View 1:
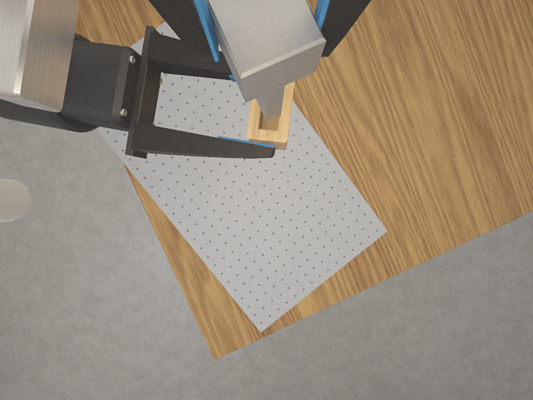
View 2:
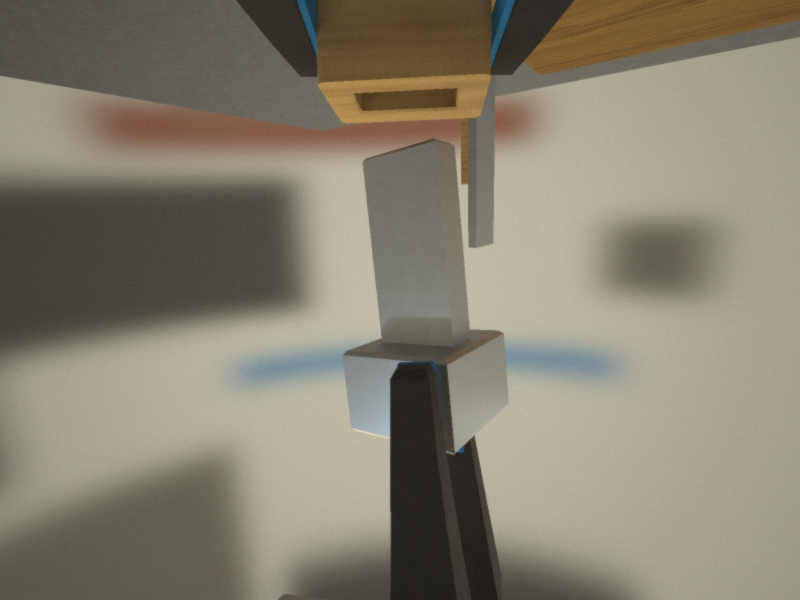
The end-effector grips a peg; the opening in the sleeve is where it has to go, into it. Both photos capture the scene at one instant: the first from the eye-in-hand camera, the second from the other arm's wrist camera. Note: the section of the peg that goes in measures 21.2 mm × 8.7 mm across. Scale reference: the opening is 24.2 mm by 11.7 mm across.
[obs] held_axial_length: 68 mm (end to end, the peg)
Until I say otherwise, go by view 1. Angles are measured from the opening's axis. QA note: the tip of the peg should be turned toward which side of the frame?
Right

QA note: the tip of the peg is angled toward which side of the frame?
Left

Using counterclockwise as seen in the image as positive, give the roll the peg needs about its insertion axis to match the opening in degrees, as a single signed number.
-31

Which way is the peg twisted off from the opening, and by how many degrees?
Counterclockwise, 31°

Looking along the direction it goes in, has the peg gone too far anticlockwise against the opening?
Yes

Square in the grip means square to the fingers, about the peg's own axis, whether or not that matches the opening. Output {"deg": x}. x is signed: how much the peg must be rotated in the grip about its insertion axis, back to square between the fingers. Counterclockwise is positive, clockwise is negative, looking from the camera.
{"deg": -23}

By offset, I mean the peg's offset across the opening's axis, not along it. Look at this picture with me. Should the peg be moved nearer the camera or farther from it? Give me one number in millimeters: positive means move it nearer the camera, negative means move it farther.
+1 mm

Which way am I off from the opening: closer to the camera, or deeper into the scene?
Deeper into the scene.

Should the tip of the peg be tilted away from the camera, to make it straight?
Yes

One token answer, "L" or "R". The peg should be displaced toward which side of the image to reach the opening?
R

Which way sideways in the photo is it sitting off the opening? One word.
left
